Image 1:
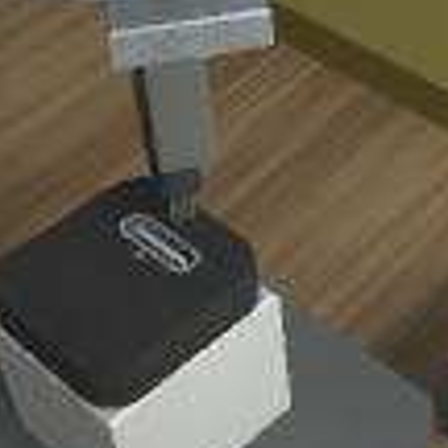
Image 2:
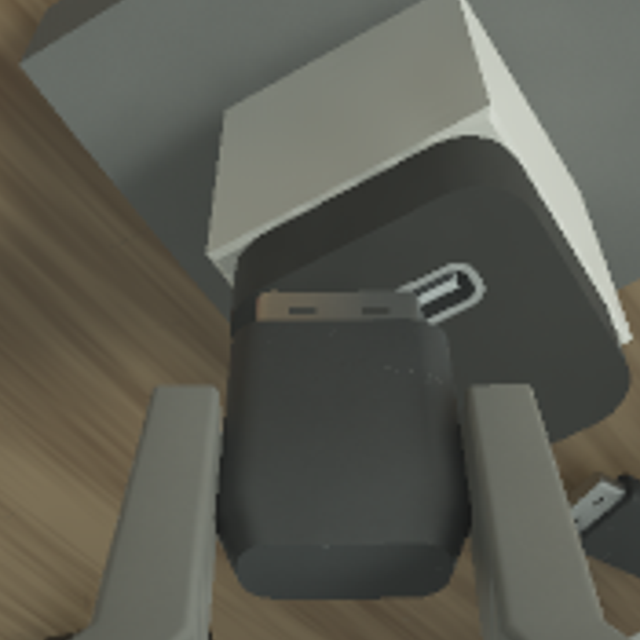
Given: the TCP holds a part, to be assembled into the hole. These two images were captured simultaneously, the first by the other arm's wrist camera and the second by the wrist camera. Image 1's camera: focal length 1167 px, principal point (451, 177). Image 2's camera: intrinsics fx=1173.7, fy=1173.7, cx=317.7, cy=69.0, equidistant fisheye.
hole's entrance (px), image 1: (159, 242)
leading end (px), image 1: (177, 191)
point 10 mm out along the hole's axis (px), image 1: (152, 209)
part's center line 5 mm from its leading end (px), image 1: (174, 174)
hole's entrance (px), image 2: (402, 313)
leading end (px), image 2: (338, 306)
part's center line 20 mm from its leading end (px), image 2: (341, 421)
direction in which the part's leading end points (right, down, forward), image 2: [0.00, -0.43, 0.90]
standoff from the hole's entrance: 6.1 mm
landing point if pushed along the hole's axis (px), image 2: (337, 276)
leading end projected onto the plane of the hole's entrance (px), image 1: (181, 210)
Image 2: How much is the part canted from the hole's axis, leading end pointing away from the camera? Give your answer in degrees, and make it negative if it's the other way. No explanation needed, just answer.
+0.7
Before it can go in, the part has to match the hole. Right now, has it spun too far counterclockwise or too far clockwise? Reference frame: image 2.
clockwise
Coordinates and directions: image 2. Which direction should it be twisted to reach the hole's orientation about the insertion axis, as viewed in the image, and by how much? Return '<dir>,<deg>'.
counterclockwise,31.7
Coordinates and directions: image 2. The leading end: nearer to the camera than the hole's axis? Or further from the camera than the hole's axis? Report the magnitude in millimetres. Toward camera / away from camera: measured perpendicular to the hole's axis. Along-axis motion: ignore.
6.5 mm nearer
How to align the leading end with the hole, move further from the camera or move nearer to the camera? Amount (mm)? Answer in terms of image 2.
6.5 mm further
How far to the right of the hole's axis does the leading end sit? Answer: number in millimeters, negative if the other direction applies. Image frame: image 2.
-7.7
